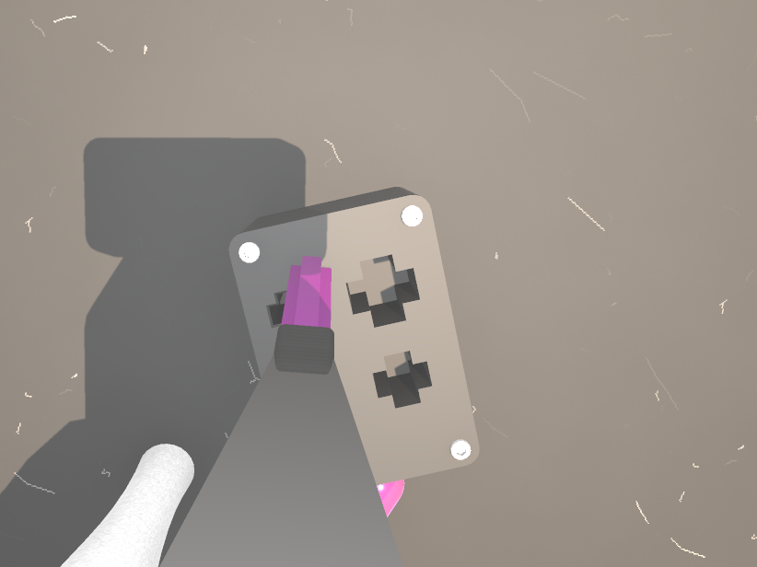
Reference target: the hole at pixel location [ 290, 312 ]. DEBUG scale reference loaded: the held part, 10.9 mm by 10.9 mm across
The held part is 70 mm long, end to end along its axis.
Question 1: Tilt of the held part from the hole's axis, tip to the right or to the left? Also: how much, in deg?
0°

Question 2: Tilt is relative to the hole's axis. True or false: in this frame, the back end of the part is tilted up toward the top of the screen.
False

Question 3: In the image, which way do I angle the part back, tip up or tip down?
Tip down

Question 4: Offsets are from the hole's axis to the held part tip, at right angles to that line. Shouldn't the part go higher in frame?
No

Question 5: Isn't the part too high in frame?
Yes

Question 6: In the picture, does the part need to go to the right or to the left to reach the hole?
It needs to go to the left.

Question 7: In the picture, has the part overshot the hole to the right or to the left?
It has overshot to the right.

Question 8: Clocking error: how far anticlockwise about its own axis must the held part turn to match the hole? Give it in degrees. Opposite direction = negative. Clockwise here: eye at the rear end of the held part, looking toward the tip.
18

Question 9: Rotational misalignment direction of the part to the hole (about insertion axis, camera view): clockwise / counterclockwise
clockwise
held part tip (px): [310, 275]
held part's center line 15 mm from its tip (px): [308, 298]
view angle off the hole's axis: 14°
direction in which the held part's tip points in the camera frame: [-0.03, -0.37, 0.93]

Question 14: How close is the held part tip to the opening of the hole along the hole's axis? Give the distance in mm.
Can't tell exactly from nearly end-on: roughly 0 to 18 mm. A side view would settle it.
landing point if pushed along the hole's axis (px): [310, 274]
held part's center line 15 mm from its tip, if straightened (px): [308, 286]
